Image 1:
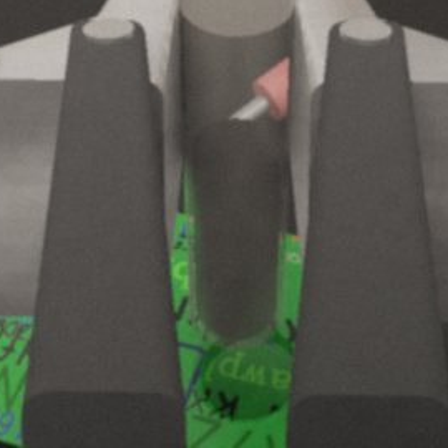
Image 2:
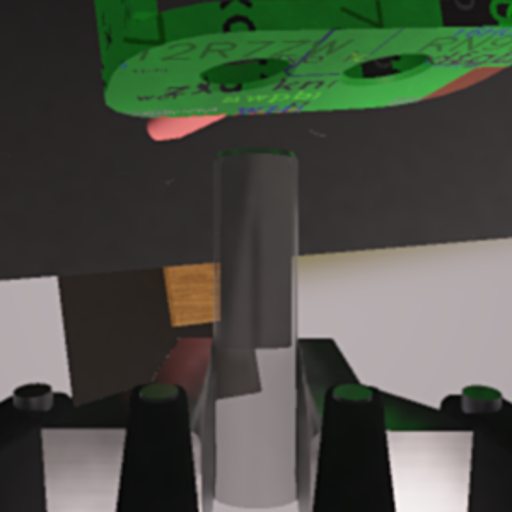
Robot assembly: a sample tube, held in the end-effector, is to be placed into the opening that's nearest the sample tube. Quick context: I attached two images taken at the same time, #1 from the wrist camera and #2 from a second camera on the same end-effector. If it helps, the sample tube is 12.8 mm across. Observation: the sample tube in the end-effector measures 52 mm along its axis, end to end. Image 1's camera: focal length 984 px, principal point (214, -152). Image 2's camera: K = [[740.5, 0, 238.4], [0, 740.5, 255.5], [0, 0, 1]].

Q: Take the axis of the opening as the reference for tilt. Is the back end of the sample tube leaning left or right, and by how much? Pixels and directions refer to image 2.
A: Left, 8°
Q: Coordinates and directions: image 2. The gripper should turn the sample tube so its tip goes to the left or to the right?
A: So the tip goes to the left.
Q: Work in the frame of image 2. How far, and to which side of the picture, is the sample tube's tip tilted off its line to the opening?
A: 8° to the right
